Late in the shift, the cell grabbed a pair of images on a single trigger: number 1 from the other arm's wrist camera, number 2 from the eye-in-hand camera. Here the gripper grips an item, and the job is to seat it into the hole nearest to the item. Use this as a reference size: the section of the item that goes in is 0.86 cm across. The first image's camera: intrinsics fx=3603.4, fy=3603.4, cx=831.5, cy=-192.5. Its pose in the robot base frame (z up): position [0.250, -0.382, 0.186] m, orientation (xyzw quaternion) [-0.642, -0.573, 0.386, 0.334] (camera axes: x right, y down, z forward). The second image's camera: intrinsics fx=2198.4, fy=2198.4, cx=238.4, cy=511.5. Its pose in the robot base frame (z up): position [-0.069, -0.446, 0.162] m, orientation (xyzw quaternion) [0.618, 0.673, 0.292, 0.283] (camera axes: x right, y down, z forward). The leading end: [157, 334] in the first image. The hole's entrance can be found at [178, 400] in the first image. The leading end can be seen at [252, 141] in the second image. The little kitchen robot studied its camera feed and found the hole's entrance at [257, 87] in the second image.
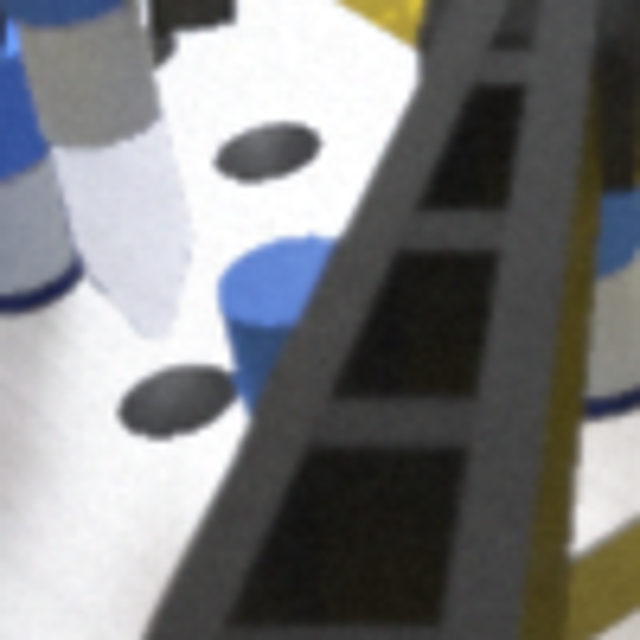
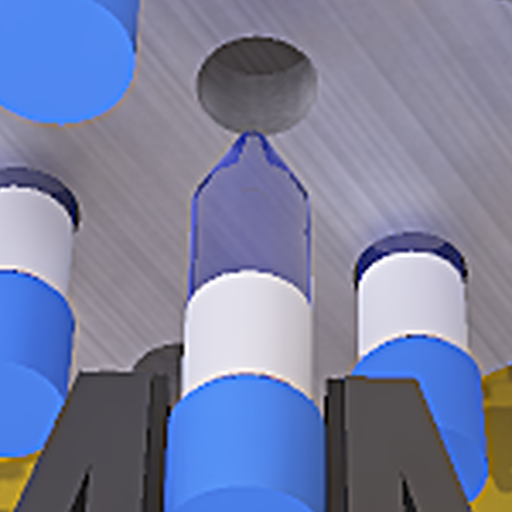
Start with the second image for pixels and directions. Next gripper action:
It's lined up and straight, so guide it straight in.
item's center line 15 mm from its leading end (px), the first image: [115, 166]
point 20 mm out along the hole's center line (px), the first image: [122, 179]
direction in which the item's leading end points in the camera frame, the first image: [0.11, 0.87, 0.48]
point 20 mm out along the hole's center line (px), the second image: [253, 262]
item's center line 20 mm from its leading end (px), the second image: [248, 325]
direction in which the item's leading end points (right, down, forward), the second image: [0.02, -0.74, 0.67]
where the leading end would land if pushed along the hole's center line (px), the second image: [253, 89]
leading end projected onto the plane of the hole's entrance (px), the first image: [174, 402]
